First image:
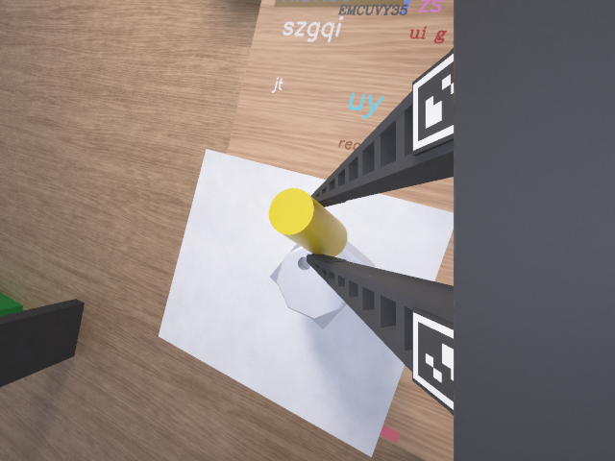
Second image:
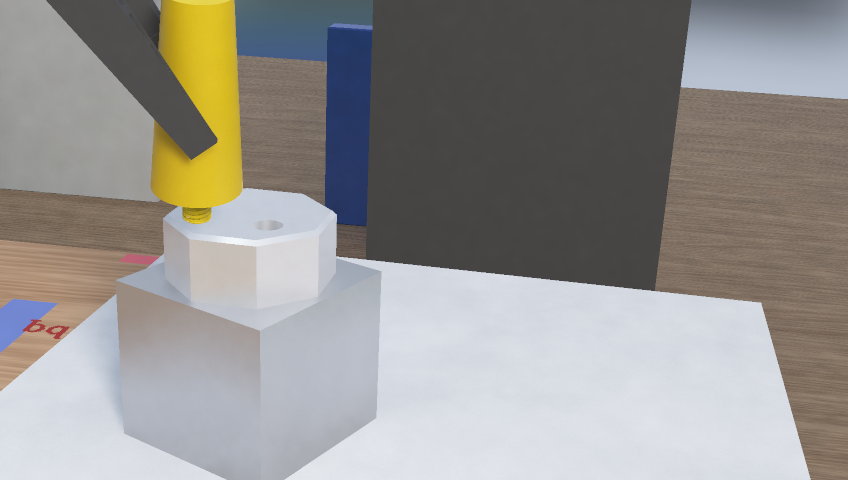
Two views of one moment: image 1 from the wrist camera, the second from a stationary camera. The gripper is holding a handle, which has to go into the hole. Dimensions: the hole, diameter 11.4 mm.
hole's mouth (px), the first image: (304, 263)
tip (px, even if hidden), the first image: (330, 240)
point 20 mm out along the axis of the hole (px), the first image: (296, 267)
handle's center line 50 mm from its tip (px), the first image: (310, 225)
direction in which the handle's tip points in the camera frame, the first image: [0.31, 0.20, 0.93]
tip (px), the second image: (196, 217)
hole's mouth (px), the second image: (267, 225)
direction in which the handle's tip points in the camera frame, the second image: [-0.11, 0.85, 0.52]
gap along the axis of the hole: 9.9 mm
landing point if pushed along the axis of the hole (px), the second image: (197, 244)
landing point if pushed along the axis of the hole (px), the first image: (332, 239)

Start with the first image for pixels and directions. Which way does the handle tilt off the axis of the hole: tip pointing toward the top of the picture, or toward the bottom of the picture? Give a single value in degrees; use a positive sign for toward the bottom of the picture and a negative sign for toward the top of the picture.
12

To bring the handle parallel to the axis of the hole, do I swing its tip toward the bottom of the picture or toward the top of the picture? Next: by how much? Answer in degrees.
up, 12°

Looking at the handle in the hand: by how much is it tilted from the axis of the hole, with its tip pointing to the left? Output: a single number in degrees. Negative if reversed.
-3

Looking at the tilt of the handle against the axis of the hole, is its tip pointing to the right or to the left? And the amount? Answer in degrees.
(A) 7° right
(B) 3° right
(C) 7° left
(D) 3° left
B

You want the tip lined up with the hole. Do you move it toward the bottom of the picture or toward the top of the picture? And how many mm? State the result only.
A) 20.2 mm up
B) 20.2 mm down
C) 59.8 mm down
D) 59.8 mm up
B

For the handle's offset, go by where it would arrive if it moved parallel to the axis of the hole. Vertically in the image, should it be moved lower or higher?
Lower
